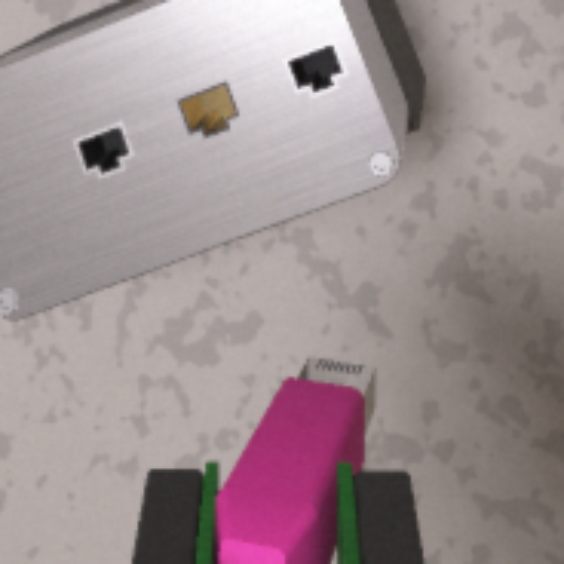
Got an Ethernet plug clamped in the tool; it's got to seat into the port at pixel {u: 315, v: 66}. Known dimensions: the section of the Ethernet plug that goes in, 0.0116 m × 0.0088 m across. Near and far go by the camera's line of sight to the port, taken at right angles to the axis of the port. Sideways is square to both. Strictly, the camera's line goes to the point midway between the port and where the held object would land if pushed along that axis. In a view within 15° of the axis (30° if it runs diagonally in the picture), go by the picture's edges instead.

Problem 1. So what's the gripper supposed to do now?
Tilt the Ethernet plug's rear end 6° right, pivoting on its tip. Twist it 23° counterclockwise, as seen from its rear end. Shift the Ethernet plug 2.56 cm left and 2.86 cm toward the camera. Then slide it straight in.
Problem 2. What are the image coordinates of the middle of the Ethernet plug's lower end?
(341, 382)
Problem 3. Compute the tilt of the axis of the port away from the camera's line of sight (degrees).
15°
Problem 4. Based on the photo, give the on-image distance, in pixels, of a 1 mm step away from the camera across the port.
4.1
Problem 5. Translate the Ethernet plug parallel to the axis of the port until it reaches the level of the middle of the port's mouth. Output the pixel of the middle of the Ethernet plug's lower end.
(374, 222)
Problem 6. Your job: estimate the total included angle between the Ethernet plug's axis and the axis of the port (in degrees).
7°
